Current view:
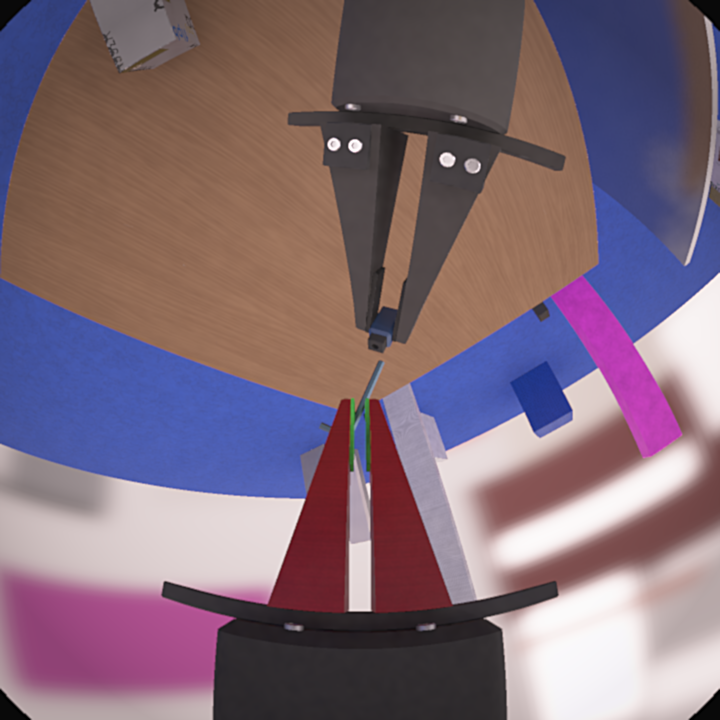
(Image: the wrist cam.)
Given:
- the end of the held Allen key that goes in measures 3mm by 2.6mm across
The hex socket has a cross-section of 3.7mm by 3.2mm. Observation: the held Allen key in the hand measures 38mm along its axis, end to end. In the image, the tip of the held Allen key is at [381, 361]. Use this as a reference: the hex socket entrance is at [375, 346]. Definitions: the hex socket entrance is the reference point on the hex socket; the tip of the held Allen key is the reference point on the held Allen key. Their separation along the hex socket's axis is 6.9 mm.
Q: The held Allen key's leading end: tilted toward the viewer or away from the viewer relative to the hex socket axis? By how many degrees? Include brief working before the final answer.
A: If it were straight, the held Allen key would be seen about 54° from end-on
It's seen about 71° from end-on
Its rear end leans 71 - 54 = 17° away from the viewer, so its leading end points toward the viewer
Answer: 17° toward

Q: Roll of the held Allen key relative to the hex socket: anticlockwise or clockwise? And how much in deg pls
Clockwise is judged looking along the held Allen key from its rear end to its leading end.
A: Can't tell exactly from this view: probably between 19° clockwise and 40° anticlockwise. I'd look again from closer, or from another side.

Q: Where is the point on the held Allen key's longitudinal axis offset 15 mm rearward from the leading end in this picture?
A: [368, 391]

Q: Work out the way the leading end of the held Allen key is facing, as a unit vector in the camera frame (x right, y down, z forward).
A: [0.40, -0.87, 0.29]

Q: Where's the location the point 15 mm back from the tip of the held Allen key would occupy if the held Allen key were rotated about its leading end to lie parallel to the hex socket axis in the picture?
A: [368, 387]

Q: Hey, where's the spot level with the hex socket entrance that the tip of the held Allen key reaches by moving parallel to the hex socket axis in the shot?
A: [386, 350]
